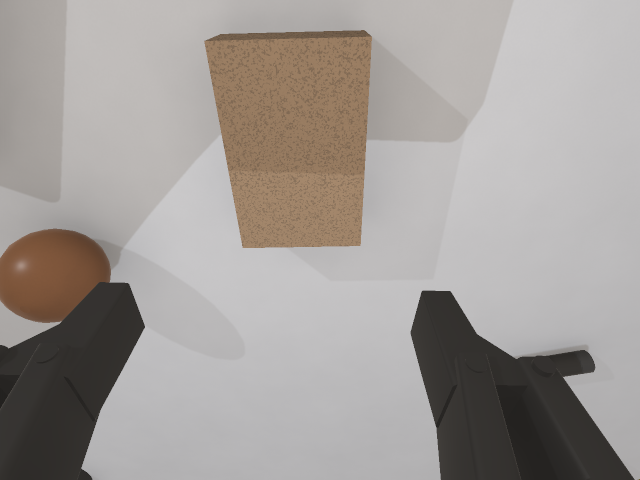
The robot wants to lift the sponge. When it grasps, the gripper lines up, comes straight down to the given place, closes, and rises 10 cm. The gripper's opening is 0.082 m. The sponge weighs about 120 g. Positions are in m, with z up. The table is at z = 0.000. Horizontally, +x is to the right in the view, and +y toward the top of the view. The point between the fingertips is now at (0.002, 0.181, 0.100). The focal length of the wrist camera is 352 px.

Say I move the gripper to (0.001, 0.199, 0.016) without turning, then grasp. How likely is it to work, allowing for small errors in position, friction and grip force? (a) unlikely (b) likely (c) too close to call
b
